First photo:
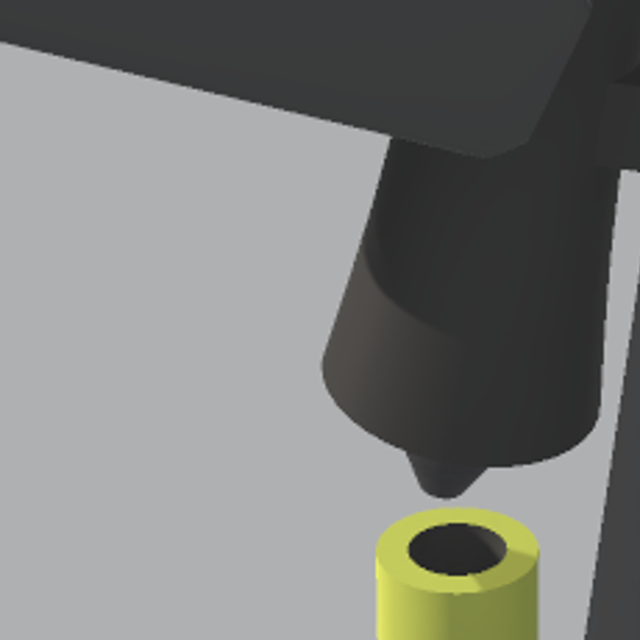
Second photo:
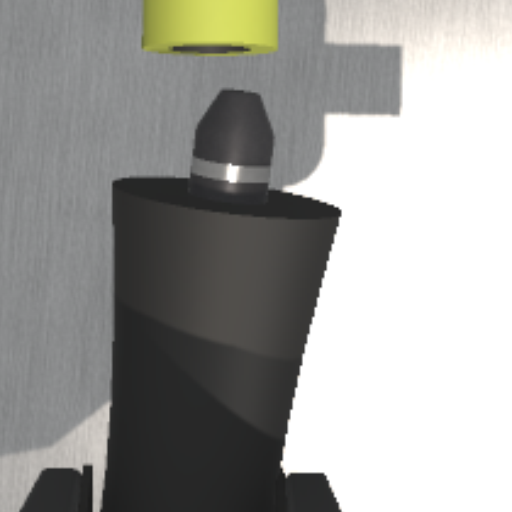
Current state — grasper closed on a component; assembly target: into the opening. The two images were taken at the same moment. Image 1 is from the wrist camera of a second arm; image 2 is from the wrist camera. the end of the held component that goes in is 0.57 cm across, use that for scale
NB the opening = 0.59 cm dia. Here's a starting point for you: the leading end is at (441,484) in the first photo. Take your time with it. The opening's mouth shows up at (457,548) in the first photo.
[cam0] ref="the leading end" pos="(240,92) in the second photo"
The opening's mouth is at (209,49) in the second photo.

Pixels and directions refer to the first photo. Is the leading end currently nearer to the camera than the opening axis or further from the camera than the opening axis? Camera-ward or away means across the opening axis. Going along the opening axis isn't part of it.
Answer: Further

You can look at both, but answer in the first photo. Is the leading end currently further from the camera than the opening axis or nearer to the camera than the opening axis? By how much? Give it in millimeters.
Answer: 2.2 mm further

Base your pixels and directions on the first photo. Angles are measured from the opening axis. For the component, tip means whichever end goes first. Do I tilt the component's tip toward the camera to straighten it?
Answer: Yes.

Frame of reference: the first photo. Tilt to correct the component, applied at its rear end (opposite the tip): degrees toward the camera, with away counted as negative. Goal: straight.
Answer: -7°

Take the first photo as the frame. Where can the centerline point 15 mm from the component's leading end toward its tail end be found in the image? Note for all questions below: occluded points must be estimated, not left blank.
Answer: (482,274)

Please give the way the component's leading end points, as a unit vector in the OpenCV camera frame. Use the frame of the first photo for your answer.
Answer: [-0.15, 0.86, 0.49]

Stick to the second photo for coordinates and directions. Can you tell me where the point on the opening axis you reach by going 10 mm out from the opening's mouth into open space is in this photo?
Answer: (208,189)

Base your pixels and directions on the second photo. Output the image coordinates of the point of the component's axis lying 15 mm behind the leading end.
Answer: (214,300)

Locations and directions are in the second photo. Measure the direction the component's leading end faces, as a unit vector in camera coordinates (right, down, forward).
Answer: [0.13, -0.99, -0.05]

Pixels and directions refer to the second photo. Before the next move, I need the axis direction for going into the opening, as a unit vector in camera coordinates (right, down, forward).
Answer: [0.01, -0.99, 0.11]

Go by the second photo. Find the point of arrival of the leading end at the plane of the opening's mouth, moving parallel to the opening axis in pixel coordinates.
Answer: (240,48)

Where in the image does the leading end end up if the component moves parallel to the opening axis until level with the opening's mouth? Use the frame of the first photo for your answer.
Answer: (442,529)

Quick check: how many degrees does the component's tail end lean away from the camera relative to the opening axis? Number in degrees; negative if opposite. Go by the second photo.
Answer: 10

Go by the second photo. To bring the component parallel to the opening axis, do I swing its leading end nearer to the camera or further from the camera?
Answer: Further
